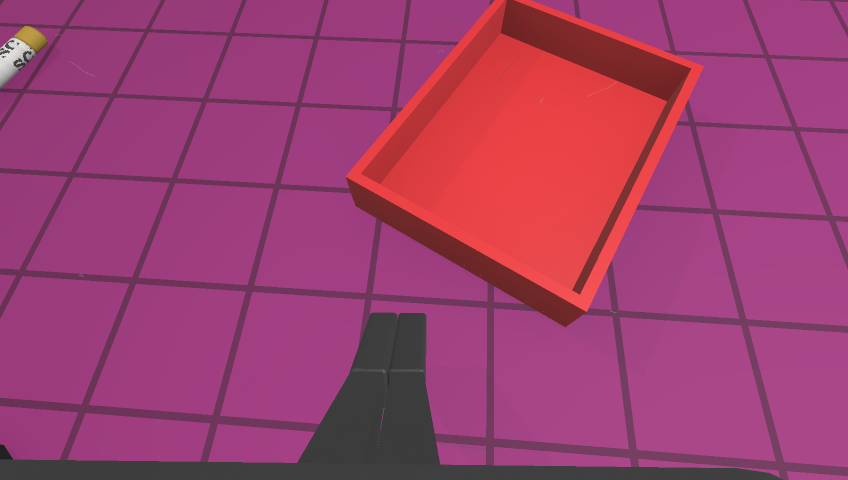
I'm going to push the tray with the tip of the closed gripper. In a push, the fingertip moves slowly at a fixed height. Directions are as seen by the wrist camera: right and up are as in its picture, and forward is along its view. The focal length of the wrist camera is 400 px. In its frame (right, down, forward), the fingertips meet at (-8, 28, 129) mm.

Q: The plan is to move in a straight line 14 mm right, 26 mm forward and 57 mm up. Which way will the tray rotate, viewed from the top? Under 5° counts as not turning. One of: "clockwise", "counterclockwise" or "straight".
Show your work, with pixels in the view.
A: The push goes from (398, 327) to (439, 164).
In the view, it goes mostly up.
The center of mass is at (527, 142). Projected to the push's height, it's at (532, 128).
The push's line passes left of the center of mass.
Pushing up, left of the center of mass, turns it clockwise.
Answer: clockwise

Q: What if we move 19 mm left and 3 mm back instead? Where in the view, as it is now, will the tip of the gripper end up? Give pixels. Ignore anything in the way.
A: (338, 329)

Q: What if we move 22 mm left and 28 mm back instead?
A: (304, 351)

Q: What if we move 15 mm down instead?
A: (398, 374)

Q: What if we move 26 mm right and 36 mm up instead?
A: (479, 216)

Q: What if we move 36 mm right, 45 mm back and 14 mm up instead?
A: (558, 306)
